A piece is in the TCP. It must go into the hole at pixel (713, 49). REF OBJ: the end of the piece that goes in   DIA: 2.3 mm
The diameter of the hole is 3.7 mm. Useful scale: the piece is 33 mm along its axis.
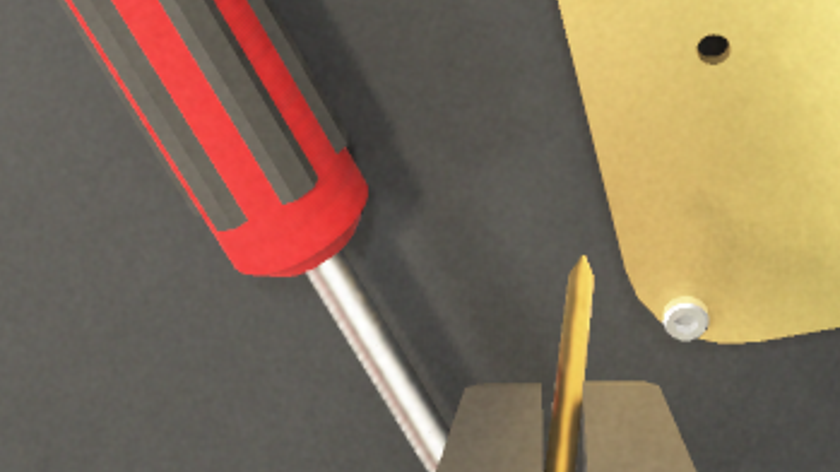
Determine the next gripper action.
Tilt the piece's tail end 4.0 degrees right, pivoting on its tip. Shift the piece 14.9 mm right and 6.7 mm to the near side. Then guide it straight in.
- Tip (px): (583, 256)
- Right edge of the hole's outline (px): (730, 48)
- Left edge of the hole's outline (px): (696, 51)
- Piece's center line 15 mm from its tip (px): (572, 360)
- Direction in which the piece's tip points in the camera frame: [0.08, -0.37, 0.93]
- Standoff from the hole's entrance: 26.1 mm
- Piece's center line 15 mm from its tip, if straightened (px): (584, 361)
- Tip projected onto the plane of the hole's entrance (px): (582, 116)
